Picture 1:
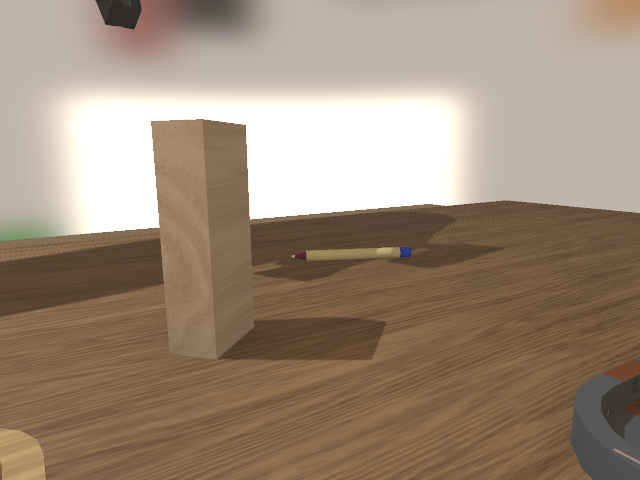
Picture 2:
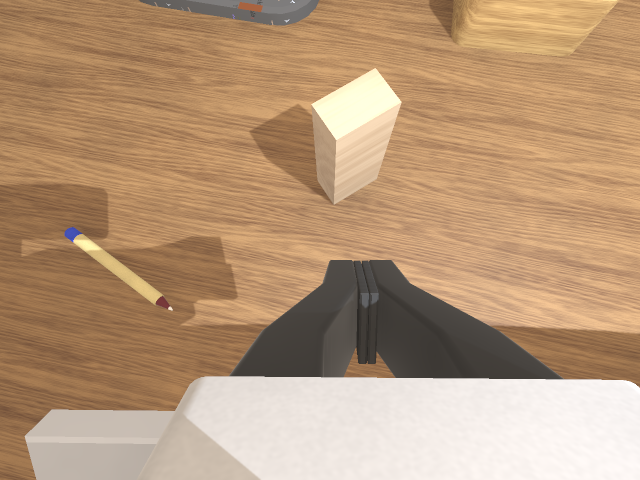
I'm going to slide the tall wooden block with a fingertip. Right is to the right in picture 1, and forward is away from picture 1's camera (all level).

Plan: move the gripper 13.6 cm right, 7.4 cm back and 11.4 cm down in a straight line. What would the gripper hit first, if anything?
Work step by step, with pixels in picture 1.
Path of the gripper's tip: (123, 16) to (321, 188)
Height above the table: 19.9 cm to 8.4 cm
Nothing is in the way.
Answer: Nothing
